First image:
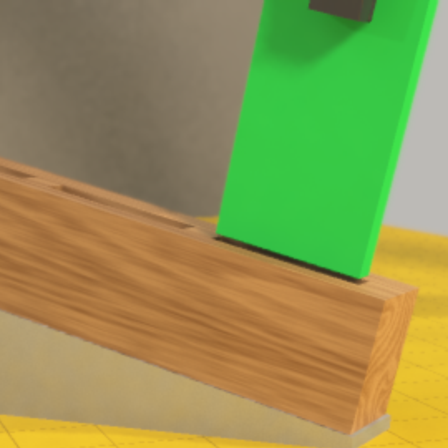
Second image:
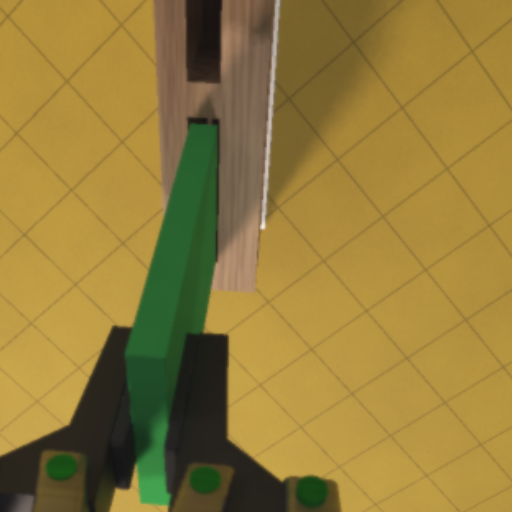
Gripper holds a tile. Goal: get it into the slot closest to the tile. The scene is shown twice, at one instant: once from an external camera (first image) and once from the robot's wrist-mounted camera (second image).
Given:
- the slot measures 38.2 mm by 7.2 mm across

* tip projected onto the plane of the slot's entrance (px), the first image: x=289, y=259
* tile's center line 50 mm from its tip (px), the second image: x=173, y=339
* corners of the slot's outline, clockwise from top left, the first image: x=209, y=238, x=223, y=235, x=369, y=281, x=358, y=285
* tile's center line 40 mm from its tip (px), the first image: x=332, y=77
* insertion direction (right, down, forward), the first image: [-0.21, 0.91, 0.37]
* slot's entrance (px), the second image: x=203, y=195
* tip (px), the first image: x=291, y=254
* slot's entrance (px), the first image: x=288, y=259
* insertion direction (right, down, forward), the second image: [0.09, -0.69, 0.72]
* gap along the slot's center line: 1 mm
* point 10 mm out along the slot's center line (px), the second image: x=198, y=218
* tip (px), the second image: x=203, y=198

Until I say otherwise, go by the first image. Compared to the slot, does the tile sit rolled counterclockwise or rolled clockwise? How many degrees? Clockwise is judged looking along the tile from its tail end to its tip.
0°
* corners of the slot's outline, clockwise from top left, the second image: x=187, y=116, x=220, y=118, x=217, y=262, x=189, y=260
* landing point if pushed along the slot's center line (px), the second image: x=204, y=195
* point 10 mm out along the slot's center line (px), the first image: x=298, y=217

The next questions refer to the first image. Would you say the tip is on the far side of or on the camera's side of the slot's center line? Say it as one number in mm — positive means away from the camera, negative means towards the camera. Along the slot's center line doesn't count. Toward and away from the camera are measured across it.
0

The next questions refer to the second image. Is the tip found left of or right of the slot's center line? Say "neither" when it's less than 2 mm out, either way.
neither

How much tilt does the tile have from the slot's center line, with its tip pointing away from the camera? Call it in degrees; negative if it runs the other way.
0
